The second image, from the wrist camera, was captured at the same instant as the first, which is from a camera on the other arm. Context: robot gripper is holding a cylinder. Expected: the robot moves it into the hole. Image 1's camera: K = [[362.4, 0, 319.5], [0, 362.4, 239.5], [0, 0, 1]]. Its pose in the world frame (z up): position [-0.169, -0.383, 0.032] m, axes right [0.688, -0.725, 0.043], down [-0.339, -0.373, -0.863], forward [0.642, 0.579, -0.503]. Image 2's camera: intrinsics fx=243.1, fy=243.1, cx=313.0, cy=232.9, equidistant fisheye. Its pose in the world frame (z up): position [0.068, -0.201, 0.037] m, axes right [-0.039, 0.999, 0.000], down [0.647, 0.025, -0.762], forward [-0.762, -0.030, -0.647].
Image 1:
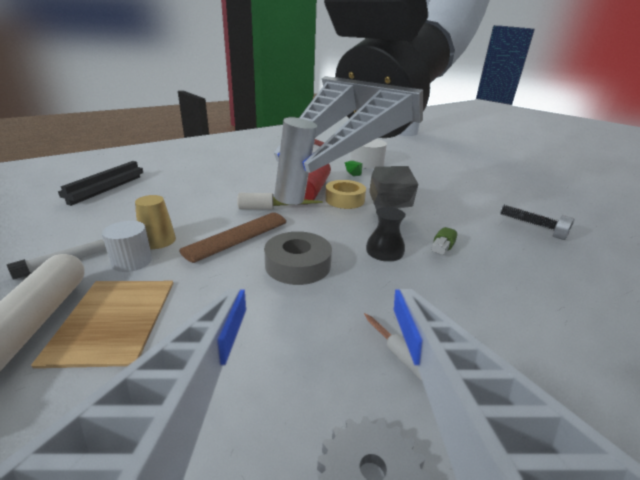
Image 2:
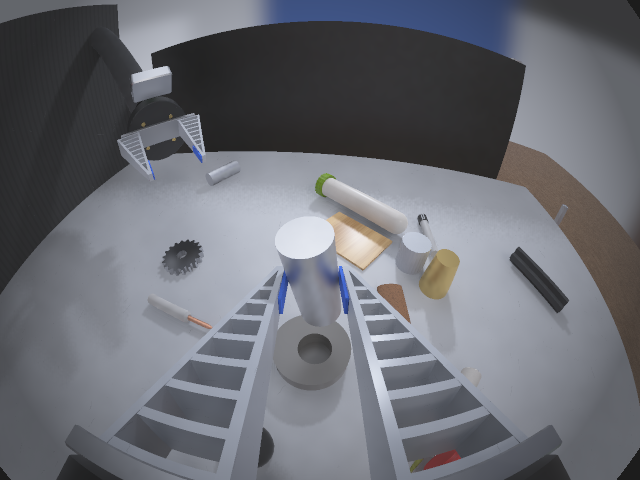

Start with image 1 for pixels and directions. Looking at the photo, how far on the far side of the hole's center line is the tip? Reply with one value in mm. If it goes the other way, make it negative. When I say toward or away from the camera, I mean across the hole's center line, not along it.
-1.8
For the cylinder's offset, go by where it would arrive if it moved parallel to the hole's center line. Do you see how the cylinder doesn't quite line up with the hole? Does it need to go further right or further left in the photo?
It needs to go further right.
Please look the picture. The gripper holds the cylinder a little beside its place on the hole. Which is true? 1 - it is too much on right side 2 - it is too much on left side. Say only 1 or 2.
2
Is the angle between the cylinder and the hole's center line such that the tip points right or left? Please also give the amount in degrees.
Left, 8 degrees
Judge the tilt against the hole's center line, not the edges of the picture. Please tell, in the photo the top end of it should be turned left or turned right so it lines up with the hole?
left
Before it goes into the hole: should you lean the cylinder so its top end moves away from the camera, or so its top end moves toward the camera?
away
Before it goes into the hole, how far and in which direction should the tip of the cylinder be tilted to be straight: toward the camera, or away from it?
3° toward the camera
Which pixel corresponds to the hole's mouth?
(296, 246)
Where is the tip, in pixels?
(289, 197)
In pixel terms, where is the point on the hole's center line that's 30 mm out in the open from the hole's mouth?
(297, 212)
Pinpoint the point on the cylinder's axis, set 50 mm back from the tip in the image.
(299, 130)
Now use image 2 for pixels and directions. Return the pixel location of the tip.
(320, 308)
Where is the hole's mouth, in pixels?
(314, 348)
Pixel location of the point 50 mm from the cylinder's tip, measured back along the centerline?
(306, 245)
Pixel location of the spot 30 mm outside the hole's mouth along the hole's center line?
(315, 328)
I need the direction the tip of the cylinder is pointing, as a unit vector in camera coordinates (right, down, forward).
[0.13, 0.72, 0.68]
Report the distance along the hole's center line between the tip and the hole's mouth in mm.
43.4 mm
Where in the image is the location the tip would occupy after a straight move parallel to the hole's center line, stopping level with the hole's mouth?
(319, 341)
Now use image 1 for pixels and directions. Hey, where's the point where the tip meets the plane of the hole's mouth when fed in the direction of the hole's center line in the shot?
(289, 247)
